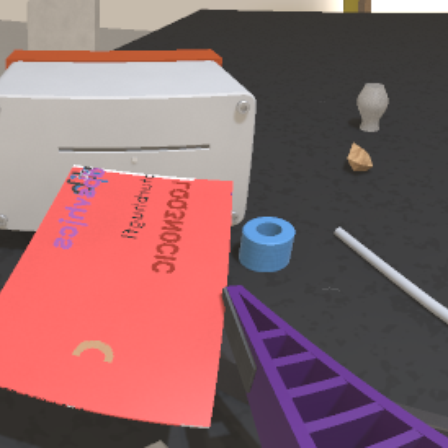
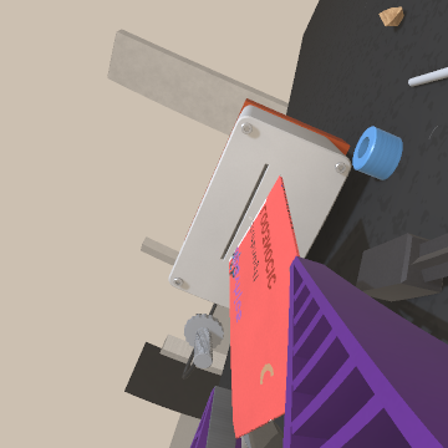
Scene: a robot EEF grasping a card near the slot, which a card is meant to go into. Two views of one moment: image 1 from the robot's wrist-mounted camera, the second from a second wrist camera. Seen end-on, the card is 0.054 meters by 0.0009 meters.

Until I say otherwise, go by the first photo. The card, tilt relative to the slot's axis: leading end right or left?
right

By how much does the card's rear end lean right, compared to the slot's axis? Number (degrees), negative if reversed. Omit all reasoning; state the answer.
-17

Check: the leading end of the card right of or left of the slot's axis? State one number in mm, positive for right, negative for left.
4

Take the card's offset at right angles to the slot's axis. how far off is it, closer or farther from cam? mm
farther, 4 mm

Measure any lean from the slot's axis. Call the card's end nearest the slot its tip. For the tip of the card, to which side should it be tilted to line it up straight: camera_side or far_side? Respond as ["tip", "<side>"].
["tip", "far_side"]

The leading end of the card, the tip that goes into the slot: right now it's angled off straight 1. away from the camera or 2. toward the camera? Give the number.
2

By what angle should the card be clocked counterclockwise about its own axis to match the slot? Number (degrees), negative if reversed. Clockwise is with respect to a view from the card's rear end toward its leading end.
0
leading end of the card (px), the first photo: [151, 175]
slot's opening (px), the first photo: [134, 149]
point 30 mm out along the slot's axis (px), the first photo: [142, 188]
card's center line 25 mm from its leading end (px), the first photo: [136, 225]
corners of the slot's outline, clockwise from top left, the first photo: [61, 147], [206, 145], [206, 148], [61, 151]
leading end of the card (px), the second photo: [253, 222]
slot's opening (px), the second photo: [243, 215]
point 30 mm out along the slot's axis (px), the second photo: [239, 243]
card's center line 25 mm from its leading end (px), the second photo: [257, 265]
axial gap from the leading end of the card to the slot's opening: 15 mm
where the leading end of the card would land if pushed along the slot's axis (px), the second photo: [253, 209]
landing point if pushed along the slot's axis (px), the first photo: [147, 157]

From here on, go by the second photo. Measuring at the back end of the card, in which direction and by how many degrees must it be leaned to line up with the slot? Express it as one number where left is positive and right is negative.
+6°

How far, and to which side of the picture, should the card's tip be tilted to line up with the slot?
6° to the right

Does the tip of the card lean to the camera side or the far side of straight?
It leans to the camera side, by 18°.

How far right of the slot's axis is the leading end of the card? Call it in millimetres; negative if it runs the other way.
5

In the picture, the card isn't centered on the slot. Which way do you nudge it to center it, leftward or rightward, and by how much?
Leftward, 5 mm
